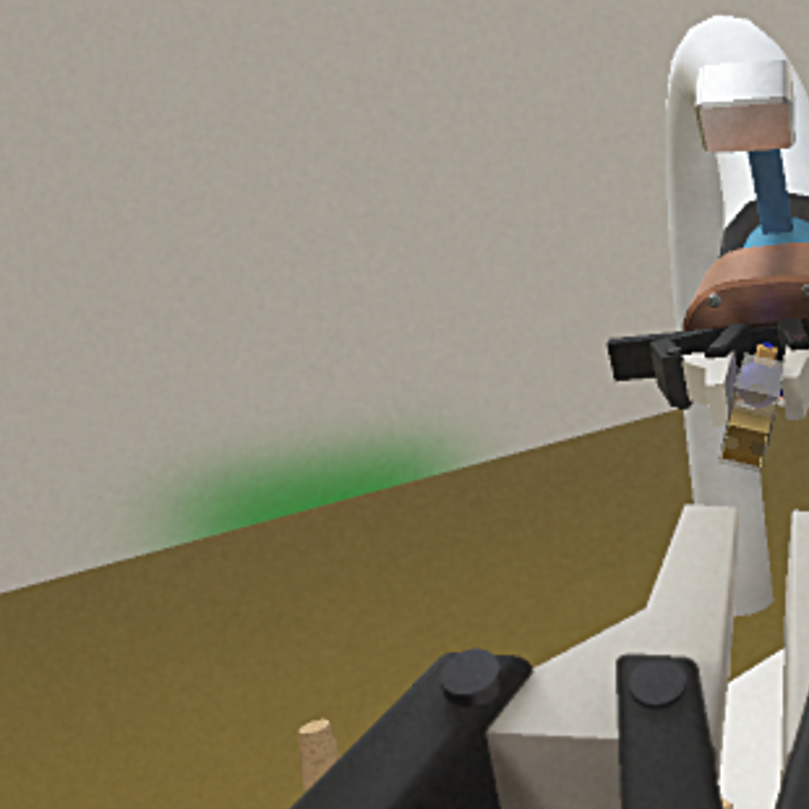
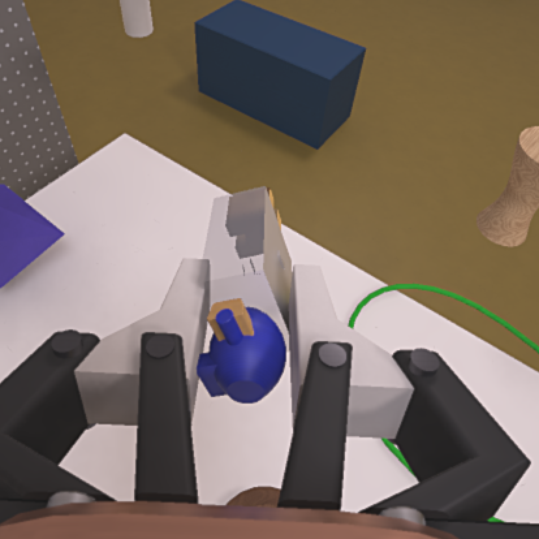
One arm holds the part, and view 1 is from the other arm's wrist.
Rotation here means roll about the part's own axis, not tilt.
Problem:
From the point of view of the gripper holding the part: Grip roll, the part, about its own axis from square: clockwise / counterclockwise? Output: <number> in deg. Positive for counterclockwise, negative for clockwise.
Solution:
+20
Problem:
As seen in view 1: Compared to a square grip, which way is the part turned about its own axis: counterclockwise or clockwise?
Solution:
clockwise
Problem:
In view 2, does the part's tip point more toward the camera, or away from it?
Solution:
away
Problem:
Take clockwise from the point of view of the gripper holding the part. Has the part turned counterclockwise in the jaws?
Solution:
yes
